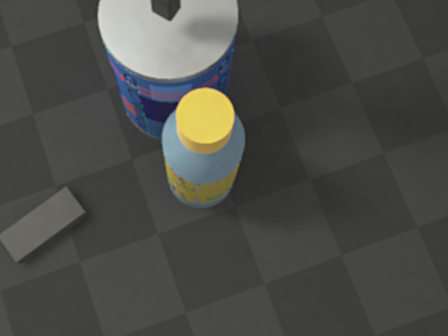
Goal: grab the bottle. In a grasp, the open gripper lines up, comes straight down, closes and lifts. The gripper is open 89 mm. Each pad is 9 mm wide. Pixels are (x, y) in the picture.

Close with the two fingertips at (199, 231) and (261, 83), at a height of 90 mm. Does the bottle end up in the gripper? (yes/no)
no
